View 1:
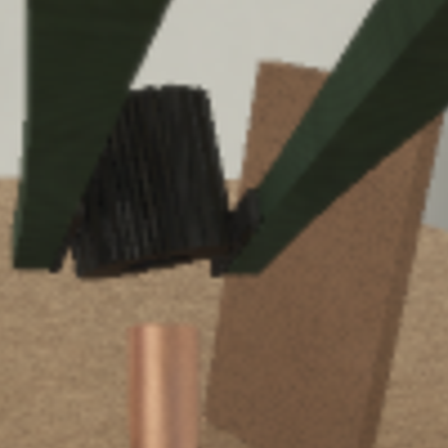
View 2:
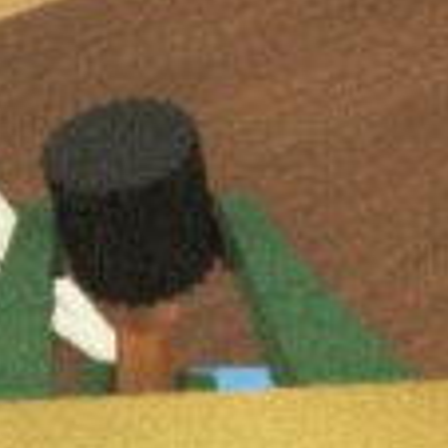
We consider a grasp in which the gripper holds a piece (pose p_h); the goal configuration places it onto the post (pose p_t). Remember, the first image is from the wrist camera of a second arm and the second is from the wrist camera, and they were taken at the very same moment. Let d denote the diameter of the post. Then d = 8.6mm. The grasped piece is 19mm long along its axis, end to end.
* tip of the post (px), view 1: [162, 328]
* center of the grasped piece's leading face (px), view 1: [157, 262]
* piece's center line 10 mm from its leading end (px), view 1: [141, 182]
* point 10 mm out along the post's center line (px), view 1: [161, 246]
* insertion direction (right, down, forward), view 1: [0.02, 1.00, -0.05]
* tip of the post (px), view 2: [146, 311]
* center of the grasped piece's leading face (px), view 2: [145, 255]
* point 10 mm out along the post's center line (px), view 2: [146, 255]
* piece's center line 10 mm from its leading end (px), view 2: [132, 198]
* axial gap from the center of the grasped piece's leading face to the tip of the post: 8.3 mm
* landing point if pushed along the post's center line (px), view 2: [145, 301]
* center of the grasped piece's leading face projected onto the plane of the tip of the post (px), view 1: [158, 330]
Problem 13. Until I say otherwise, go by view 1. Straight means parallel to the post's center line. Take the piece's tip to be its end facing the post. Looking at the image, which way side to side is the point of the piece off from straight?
Right
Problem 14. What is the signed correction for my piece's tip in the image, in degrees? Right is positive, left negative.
-10°
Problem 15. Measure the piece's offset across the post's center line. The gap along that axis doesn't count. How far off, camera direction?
1.9 mm too far from the camera.
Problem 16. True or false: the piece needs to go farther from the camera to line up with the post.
False
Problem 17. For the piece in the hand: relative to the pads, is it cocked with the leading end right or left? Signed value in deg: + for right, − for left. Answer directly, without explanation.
11
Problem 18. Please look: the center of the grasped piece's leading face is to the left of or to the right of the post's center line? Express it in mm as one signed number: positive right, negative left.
-0.6
